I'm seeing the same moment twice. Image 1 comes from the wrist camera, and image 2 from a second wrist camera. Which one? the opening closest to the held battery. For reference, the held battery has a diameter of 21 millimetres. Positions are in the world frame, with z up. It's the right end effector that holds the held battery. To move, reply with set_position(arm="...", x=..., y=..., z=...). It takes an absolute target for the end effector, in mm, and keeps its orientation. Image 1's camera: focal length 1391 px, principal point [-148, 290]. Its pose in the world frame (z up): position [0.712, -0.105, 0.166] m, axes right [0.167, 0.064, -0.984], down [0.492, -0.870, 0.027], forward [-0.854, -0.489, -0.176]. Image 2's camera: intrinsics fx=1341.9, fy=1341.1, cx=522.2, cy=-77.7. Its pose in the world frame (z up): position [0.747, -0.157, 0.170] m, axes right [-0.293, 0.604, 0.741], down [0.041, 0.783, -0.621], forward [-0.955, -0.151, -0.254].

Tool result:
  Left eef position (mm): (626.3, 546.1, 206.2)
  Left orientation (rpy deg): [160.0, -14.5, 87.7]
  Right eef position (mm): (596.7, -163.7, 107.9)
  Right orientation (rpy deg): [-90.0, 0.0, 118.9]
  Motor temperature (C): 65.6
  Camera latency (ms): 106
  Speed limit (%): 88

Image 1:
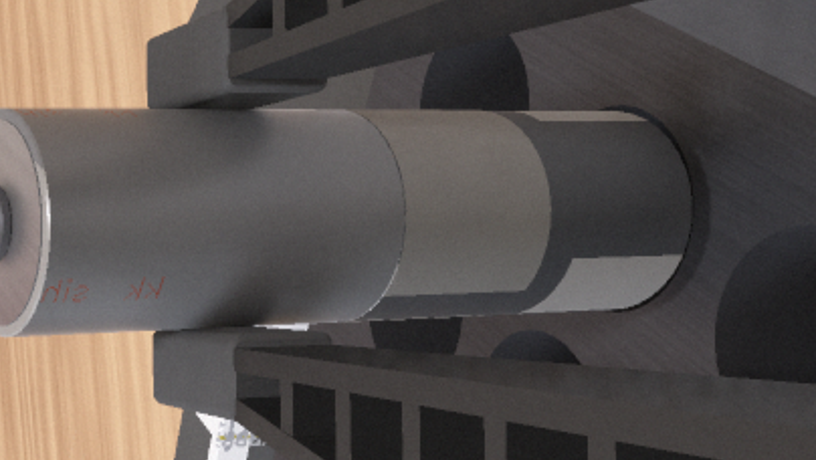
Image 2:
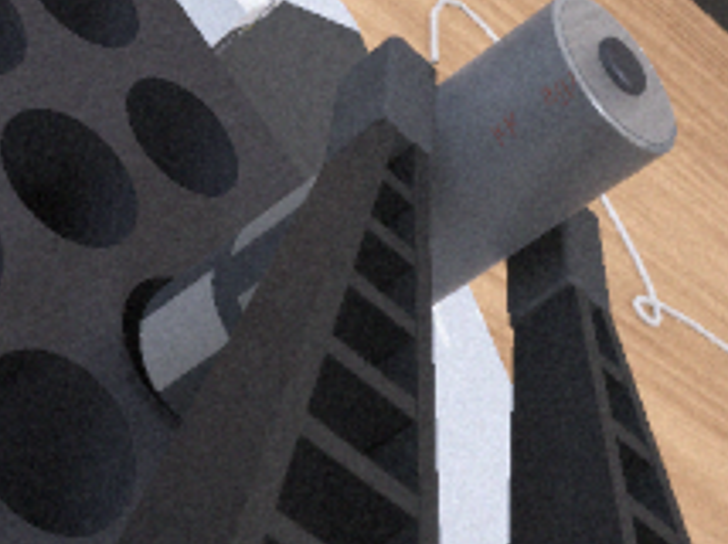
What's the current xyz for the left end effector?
(626.3, 546.1, 206.2)
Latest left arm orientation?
[160.0, -14.5, 87.7]
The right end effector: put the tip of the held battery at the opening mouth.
set_position(arm="right", x=592.3, y=-165.7, z=103.5)
